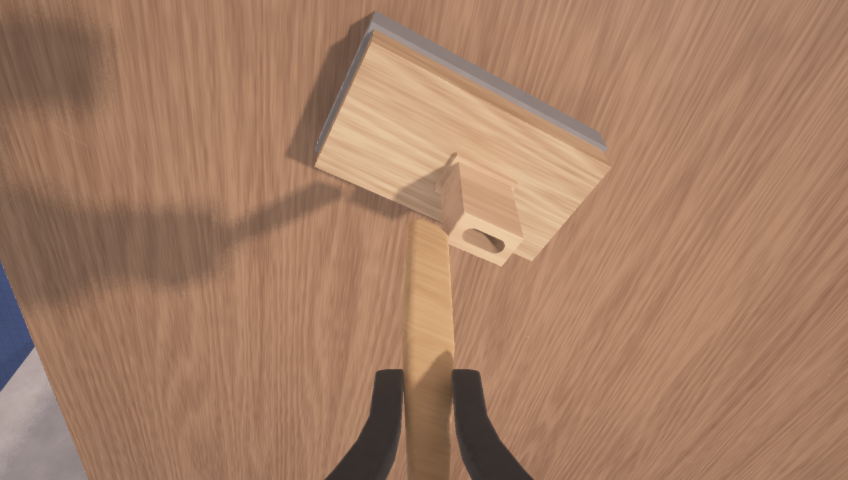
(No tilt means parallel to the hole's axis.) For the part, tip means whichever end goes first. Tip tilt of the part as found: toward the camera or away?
As found, the tip is tilted 3° away from the camera.
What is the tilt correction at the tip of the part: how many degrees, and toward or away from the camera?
3° toward the camera
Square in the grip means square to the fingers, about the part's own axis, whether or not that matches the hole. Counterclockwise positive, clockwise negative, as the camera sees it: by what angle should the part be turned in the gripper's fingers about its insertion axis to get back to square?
28°
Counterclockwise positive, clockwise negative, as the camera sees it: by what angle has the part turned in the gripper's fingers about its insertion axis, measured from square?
-28°
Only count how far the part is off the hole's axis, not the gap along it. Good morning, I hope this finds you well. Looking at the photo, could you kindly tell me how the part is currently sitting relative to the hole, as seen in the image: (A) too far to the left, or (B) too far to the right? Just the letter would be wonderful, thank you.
A
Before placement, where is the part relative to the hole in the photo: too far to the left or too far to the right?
It's too far to the left.
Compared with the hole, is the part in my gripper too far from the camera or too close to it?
It's too close to the camera.
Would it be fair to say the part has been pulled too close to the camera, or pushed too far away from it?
pulled
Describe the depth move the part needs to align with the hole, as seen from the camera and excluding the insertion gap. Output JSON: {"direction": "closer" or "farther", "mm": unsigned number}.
{"direction": "farther", "mm": 9}
